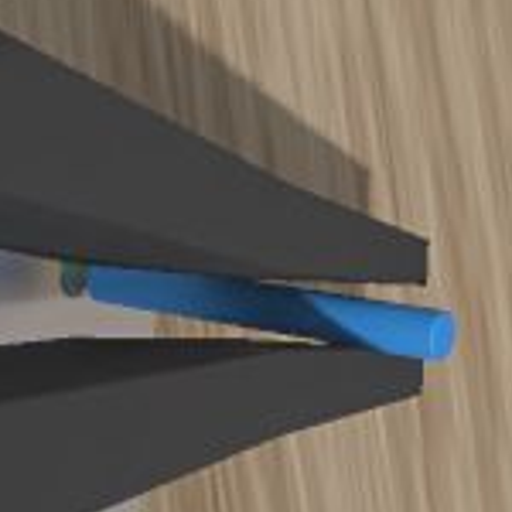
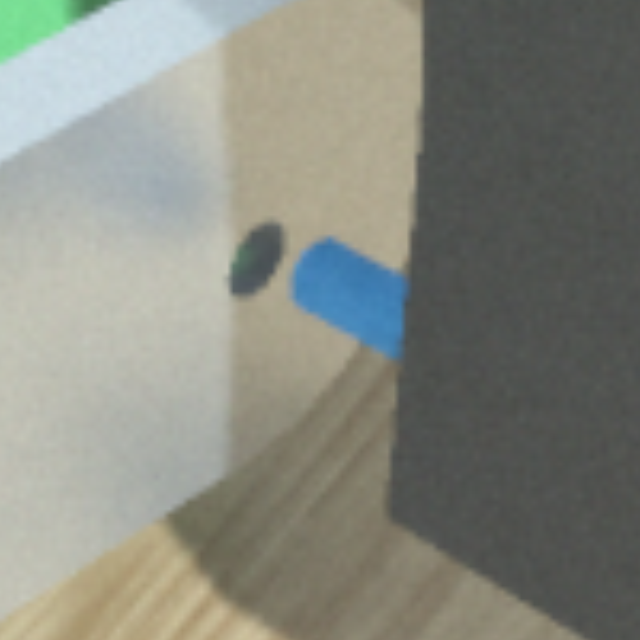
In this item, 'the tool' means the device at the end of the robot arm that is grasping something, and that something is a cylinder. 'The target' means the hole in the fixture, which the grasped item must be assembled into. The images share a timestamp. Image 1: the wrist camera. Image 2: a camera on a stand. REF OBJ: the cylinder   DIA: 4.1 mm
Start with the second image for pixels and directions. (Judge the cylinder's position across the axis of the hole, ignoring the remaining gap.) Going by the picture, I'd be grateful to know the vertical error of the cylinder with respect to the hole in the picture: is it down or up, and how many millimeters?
Up, 1 mm
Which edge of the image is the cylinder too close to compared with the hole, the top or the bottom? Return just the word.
top
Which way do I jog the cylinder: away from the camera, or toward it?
away
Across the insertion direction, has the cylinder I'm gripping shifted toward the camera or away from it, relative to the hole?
It has shifted toward the camera.
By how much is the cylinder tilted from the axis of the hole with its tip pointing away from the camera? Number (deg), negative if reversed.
5
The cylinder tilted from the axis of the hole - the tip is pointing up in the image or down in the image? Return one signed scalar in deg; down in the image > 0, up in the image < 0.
1
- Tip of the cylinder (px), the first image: (99, 279)
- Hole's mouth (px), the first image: (74, 273)
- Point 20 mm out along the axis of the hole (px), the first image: (254, 290)
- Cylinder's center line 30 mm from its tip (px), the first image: (379, 325)
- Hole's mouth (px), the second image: (257, 259)
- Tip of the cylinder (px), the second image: (314, 272)
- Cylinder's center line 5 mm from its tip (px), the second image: (382, 309)
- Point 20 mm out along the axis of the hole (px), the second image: (544, 424)
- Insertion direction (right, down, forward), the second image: [-0.72, -0.42, 0.56]
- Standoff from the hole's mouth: 4 mm
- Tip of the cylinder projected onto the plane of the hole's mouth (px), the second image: (254, 238)
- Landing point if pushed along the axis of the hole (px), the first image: (63, 276)
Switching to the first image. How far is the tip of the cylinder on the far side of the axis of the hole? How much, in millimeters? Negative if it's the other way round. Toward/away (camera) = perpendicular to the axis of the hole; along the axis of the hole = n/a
-2
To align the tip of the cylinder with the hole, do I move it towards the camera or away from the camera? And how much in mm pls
Away, 2 mm
